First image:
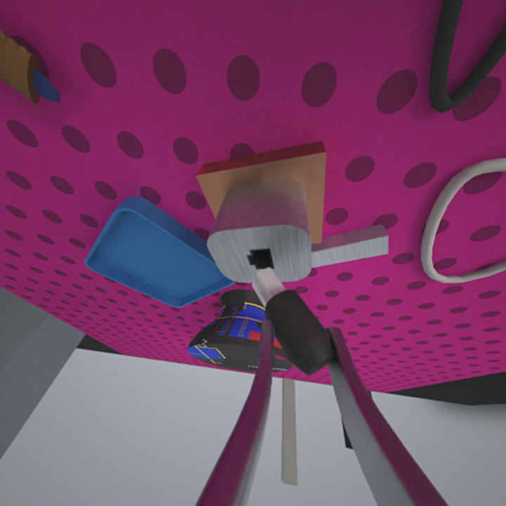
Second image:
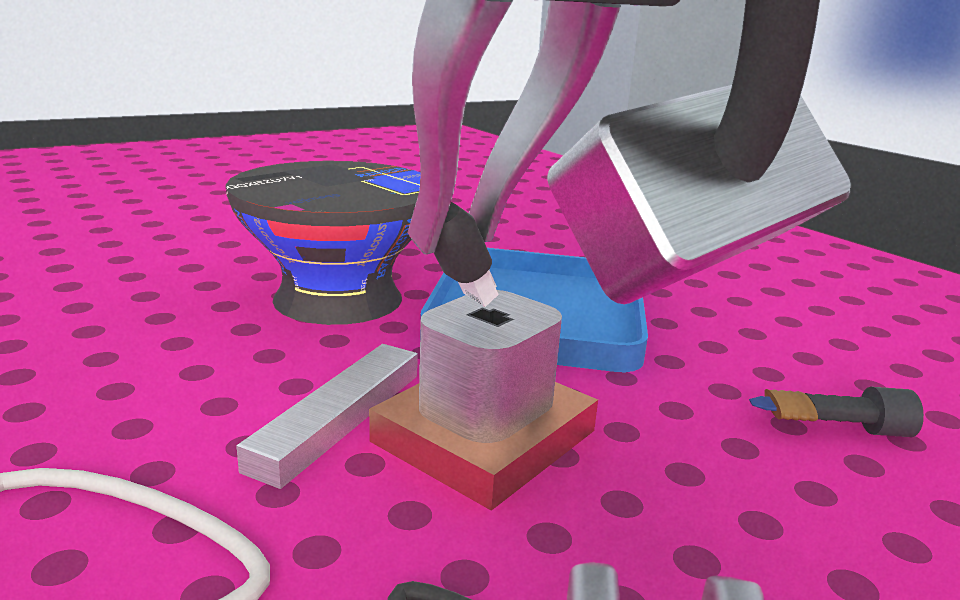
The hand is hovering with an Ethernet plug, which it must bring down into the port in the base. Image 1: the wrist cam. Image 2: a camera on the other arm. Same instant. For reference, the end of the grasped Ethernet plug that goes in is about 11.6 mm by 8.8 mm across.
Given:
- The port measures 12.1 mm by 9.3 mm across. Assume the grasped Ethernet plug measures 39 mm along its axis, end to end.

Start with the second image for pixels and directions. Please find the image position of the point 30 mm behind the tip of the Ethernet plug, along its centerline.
[452, 233]
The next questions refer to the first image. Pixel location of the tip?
[262, 277]
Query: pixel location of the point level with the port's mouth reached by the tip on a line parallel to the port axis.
[264, 265]
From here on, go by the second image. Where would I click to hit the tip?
[481, 294]
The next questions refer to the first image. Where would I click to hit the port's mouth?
[262, 259]
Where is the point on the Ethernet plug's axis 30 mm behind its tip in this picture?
[302, 338]
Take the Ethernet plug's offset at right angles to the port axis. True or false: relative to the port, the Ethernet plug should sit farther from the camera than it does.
False
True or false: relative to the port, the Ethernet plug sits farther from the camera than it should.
True
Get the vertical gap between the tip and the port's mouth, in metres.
0.007 m
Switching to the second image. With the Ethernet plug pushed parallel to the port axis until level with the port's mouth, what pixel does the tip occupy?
[480, 313]
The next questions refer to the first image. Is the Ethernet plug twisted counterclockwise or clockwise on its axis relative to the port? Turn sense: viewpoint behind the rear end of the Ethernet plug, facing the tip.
Clockwise
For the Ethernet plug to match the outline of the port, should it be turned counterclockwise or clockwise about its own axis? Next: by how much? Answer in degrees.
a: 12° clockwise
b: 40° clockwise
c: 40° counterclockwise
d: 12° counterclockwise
d
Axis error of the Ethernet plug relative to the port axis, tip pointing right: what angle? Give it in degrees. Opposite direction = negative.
-31
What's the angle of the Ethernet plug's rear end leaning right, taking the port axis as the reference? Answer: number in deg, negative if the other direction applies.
31
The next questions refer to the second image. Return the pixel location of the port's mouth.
[489, 317]
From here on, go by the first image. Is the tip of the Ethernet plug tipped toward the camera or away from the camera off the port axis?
Away
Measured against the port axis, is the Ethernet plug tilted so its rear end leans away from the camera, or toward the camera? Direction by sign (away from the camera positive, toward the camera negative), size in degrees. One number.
-7
